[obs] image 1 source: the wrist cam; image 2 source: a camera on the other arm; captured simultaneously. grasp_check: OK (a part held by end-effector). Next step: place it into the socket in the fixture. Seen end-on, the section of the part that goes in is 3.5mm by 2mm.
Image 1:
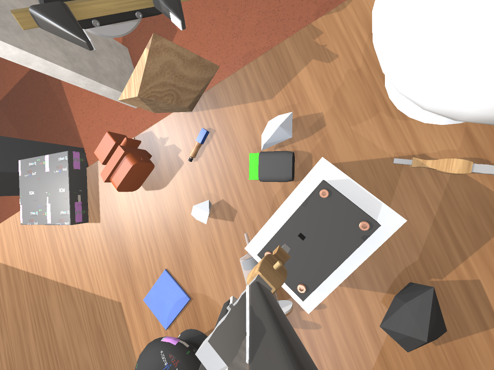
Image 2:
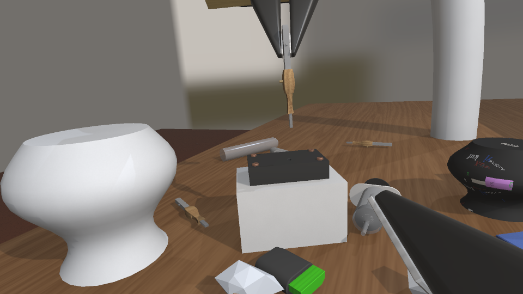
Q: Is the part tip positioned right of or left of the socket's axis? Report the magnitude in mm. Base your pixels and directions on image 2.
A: Right, 2.6 mm

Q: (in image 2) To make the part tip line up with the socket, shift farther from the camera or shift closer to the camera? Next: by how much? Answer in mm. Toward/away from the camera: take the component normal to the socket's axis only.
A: Farther, 2.3 mm

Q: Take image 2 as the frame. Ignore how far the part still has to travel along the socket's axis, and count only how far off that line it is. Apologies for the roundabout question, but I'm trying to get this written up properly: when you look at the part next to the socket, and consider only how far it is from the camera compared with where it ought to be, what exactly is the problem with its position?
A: It's too close to the camera

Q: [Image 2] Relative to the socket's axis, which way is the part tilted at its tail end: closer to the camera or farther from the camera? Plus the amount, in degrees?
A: Farther, 2°

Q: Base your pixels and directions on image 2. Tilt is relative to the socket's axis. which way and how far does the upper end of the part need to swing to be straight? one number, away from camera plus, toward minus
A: -2°

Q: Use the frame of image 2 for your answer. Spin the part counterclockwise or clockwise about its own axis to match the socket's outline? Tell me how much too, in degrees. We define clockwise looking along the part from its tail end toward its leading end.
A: Can't tell exactly from this view: probably between 9° clockwise and 31° counterclockwise. A closer look or another angle would help.

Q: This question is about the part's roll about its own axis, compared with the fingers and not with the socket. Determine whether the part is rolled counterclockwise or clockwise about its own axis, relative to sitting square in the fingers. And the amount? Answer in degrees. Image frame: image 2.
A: Hard to tell from this view: somewhere between 2° clockwise and 38° counterclockwise. A closer look or another angle would help.
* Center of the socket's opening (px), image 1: [302, 236]
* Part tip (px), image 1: [286, 247]
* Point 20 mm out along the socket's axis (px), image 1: [295, 245]
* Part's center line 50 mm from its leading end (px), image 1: [252, 298]
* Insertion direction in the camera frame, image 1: [0.38, 0.00, 0.93]
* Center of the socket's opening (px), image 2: [289, 159]
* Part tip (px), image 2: [291, 127]
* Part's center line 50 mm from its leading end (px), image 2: [286, 58]
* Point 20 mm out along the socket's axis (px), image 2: [288, 134]
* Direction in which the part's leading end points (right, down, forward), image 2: [0.08, 0.97, 0.21]
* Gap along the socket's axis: 26.1 mm
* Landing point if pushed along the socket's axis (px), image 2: [292, 160]
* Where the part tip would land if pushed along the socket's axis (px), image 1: [295, 236]

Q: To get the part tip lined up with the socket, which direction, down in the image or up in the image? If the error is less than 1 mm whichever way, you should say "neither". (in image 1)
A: neither
